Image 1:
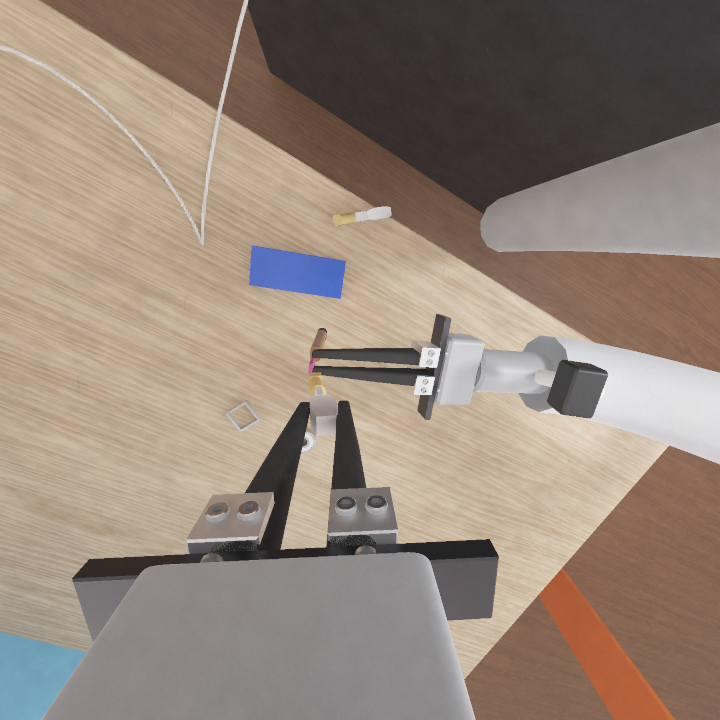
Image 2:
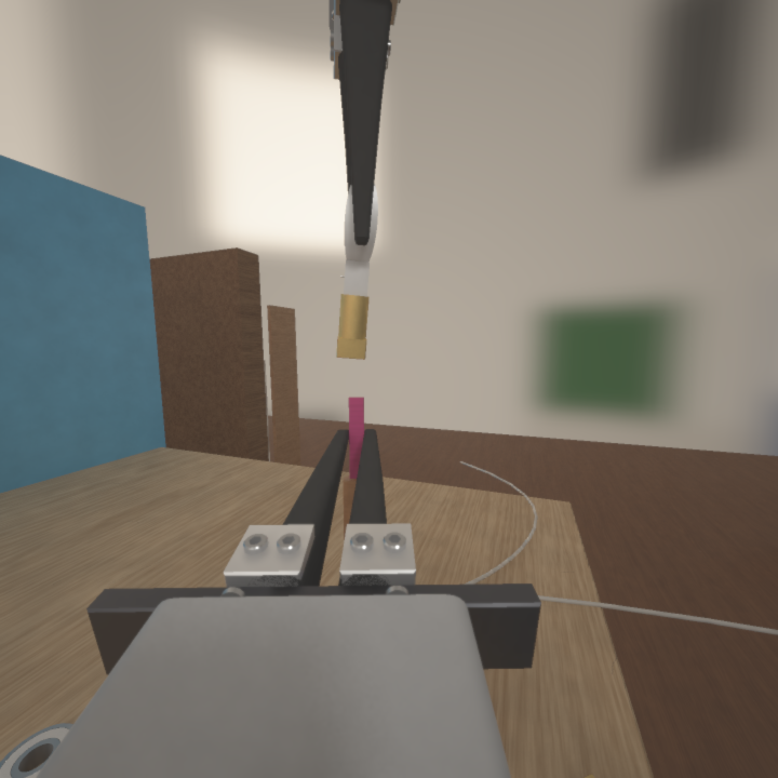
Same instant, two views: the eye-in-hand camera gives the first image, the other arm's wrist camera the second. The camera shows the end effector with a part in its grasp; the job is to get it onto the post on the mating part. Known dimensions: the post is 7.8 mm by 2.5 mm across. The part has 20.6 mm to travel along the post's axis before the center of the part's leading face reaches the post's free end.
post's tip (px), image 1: (310, 369)
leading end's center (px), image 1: (314, 382)
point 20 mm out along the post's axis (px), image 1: (307, 378)
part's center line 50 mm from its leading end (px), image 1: (321, 406)
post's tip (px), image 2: (356, 397)
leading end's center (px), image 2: (350, 357)
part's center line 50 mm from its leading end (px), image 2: (358, 249)
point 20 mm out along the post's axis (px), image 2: (355, 358)
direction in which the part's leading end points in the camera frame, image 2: [-0.10, 0.97, 0.24]
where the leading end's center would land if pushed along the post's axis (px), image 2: (351, 398)
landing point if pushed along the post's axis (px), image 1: (317, 372)
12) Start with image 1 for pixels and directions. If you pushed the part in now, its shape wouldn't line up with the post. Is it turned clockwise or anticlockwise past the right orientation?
It's turned anticlockwise past it.
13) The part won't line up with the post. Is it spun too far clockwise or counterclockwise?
It's spun 7° too far counterclockwise.
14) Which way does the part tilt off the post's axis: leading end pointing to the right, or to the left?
left
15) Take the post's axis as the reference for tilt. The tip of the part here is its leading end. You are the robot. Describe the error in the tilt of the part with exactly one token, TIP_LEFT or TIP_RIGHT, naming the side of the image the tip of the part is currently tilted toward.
TIP_LEFT
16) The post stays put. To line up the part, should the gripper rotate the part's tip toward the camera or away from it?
Rotate the tip 7° toward the camera.
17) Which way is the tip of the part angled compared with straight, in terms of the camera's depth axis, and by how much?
Away from the camera, 7°
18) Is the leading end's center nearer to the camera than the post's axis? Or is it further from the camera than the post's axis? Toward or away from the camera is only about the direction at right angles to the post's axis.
further
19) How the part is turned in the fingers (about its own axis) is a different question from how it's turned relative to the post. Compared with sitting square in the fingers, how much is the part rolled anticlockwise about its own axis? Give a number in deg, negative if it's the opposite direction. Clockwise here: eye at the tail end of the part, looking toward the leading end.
-1
